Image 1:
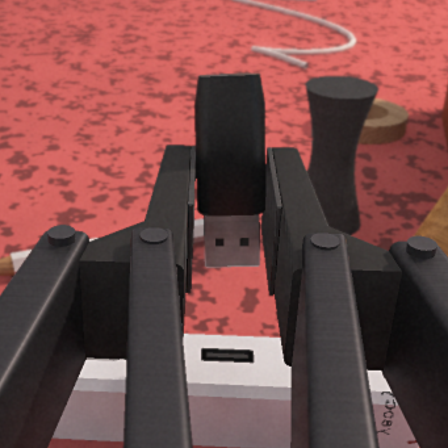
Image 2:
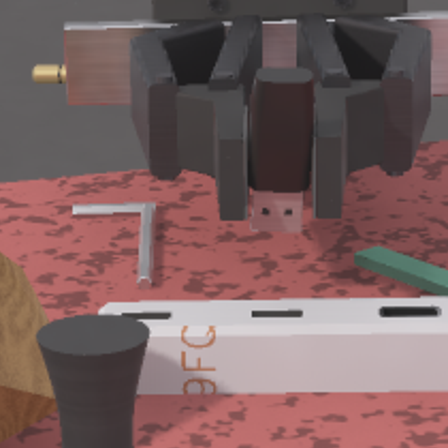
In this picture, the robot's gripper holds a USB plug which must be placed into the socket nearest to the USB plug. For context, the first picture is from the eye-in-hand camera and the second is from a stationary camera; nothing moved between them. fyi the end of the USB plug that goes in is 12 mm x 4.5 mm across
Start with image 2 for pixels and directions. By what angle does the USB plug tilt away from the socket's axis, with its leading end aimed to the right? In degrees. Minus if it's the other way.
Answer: -3
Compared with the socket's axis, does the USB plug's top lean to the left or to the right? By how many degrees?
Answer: Right, 3°
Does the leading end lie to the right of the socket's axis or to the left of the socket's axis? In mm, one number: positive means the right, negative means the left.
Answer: 0
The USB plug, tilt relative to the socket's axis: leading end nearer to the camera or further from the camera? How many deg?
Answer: Further, 14°
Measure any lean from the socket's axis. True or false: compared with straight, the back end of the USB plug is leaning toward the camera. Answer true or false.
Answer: true
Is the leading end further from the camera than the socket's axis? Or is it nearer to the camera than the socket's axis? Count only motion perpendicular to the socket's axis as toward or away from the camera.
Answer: Nearer
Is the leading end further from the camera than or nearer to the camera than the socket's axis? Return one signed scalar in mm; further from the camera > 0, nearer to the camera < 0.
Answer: -3
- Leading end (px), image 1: (232, 264)
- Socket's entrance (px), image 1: (227, 355)
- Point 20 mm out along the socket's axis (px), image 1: (231, 283)
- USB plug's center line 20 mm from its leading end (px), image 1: (230, 175)
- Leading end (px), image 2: (276, 227)
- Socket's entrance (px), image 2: (277, 313)
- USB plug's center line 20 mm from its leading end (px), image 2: (280, 154)
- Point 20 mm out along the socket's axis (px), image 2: (276, 235)
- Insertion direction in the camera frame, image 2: [0.06, 0.92, 0.38]
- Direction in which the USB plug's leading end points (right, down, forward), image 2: [0.03, 0.80, 0.60]
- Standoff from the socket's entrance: 23 mm
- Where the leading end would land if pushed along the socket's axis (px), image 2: (277, 318)
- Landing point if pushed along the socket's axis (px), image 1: (227, 347)
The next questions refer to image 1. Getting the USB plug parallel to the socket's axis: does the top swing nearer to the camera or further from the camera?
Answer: Nearer
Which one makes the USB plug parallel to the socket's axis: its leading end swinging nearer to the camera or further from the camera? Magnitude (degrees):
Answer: Further, 14°
